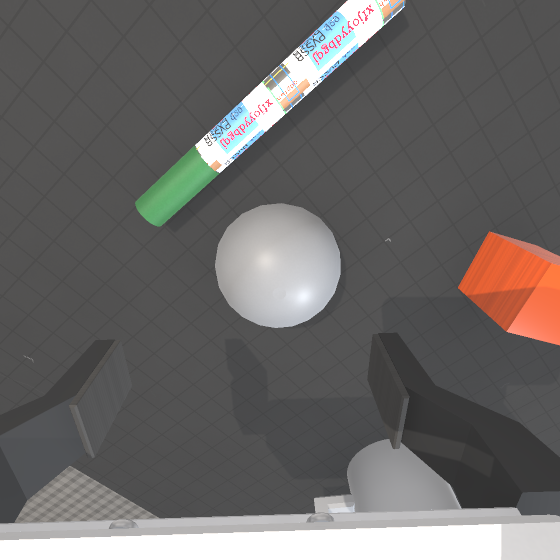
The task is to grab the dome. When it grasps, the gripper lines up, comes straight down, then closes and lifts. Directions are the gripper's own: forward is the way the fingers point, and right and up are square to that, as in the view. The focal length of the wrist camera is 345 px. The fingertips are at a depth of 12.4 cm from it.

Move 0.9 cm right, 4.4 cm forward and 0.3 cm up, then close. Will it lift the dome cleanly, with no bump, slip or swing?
No

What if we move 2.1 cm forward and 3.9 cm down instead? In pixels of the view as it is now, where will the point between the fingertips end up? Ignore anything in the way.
(255, 399)

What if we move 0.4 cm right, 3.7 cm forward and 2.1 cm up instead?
(261, 265)

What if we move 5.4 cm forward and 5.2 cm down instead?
(259, 373)

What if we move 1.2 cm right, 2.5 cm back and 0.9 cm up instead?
(282, 390)

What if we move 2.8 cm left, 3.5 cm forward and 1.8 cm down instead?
(195, 345)

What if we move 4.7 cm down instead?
(254, 450)

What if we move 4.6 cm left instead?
(118, 363)
